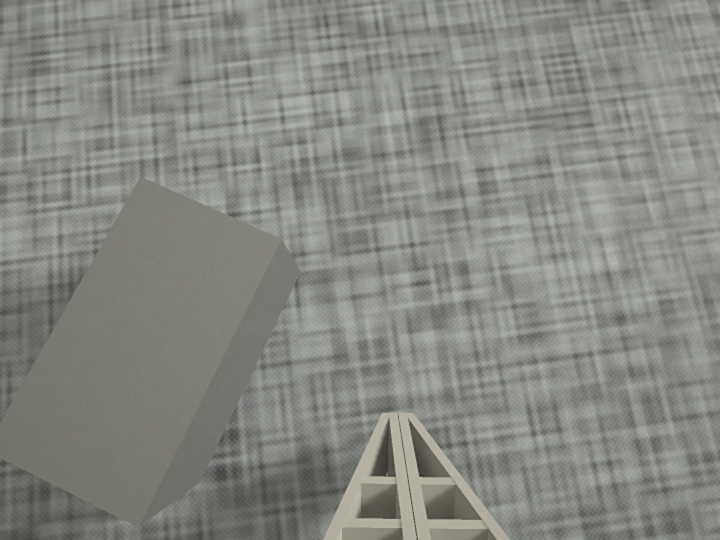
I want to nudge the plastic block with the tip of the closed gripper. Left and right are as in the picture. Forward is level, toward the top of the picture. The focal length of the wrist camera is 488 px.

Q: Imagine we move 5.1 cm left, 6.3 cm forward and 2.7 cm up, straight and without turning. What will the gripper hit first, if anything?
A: The plastic block

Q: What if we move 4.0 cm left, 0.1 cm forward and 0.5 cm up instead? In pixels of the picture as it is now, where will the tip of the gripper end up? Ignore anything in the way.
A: [225, 440]
